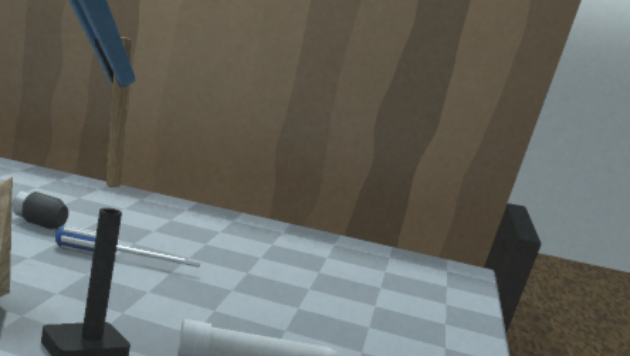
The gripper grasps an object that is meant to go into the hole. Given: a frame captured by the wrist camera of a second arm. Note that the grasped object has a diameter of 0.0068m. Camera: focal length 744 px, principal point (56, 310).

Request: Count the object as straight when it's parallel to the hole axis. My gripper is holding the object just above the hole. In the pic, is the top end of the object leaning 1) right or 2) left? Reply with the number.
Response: 2
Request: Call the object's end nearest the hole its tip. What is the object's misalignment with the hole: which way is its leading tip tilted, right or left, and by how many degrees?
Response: Right, 4.4 degrees
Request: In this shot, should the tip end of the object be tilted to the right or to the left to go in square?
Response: It should be tilted to the left.
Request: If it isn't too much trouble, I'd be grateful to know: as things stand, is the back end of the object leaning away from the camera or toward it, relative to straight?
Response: Away
